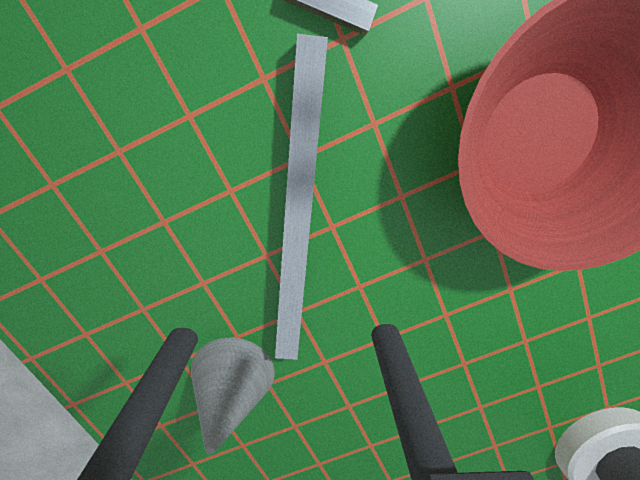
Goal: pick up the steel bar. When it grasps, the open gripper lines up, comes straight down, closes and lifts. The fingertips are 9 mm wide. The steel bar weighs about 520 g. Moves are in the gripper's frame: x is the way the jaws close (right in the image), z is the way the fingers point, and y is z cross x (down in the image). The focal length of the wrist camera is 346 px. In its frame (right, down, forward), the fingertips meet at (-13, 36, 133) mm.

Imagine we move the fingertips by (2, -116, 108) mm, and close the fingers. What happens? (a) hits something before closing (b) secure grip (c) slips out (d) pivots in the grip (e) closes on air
d

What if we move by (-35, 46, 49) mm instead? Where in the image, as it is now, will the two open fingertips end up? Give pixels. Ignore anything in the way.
(171, 354) and (289, 351)

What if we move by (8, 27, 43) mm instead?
(244, 329) and (369, 327)

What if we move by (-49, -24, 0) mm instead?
(51, 282) and (239, 279)

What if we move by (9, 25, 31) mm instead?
(241, 340) and (375, 337)
